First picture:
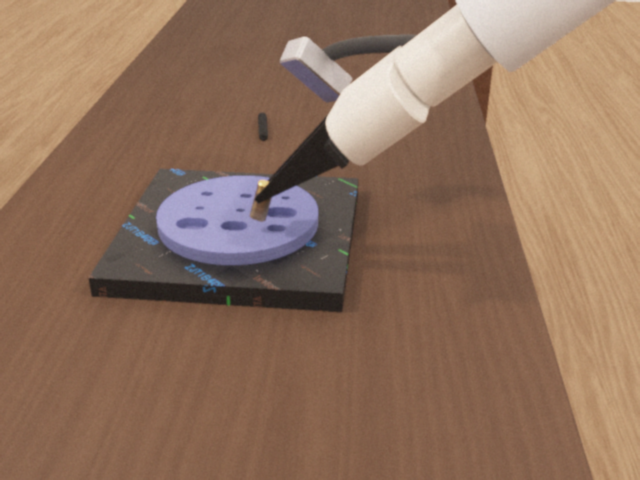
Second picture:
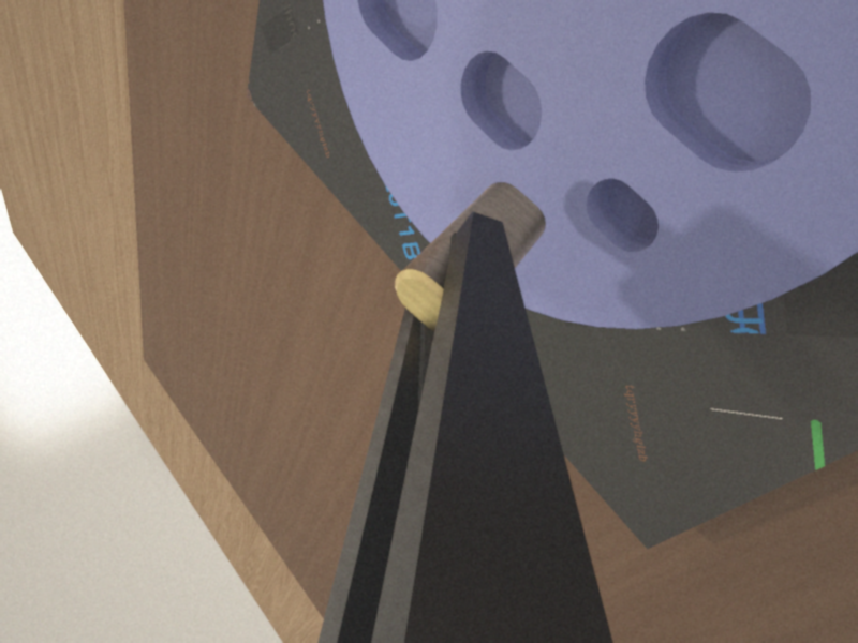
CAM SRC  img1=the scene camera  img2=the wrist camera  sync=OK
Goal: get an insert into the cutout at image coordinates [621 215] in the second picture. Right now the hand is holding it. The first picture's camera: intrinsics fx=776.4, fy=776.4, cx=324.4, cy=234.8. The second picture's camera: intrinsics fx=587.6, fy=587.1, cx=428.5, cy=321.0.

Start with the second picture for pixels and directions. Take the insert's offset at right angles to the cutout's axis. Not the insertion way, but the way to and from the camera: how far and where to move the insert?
13.2 mm closer to the camera
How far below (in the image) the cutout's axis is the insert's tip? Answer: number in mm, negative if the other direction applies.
-10.3
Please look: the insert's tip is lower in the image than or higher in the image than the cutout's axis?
Higher
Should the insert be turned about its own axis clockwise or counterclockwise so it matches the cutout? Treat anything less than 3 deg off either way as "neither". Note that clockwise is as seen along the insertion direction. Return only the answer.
Counterclockwise
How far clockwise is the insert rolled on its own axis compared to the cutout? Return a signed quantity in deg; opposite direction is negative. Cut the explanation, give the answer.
7
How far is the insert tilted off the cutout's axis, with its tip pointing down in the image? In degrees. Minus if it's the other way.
-15
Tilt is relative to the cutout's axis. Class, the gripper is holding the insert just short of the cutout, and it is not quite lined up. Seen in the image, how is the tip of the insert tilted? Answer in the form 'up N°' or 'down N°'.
up 15°
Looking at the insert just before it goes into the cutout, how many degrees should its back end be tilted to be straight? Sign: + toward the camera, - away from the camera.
-5°
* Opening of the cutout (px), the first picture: [276, 228]
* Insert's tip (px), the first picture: [257, 218]
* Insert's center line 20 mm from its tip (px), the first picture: [262, 199]
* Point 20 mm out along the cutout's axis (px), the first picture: [275, 207]
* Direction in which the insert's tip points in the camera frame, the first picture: [-0.27, 0.80, 0.54]
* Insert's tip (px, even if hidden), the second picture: [516, 209]
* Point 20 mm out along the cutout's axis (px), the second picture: [567, 244]
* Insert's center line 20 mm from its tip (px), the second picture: [471, 259]
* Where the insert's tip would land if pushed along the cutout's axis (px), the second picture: [551, 194]
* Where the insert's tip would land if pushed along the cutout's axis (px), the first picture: [257, 231]
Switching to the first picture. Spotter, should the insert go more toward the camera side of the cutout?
No
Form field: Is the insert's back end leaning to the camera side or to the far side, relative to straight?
The back end leans 5° to the camera side.
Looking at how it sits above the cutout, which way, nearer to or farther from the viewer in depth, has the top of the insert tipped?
Toward the viewer
